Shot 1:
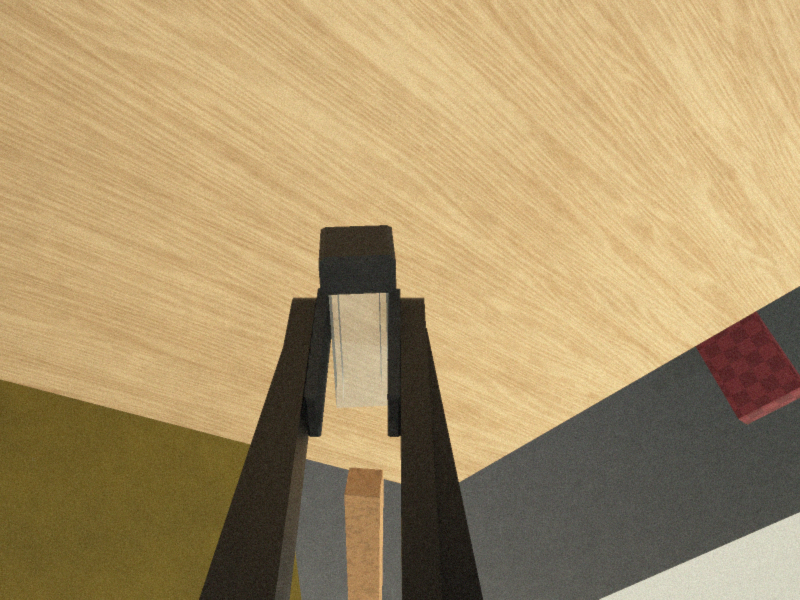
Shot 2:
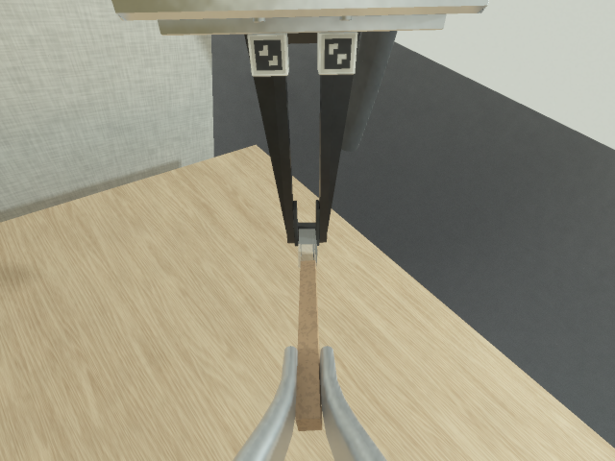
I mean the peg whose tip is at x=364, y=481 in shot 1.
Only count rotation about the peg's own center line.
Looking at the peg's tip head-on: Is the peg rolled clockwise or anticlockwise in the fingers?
clockwise

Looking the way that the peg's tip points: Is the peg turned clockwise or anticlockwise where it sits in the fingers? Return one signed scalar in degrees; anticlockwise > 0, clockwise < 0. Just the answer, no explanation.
6

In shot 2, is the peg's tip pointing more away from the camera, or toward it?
away
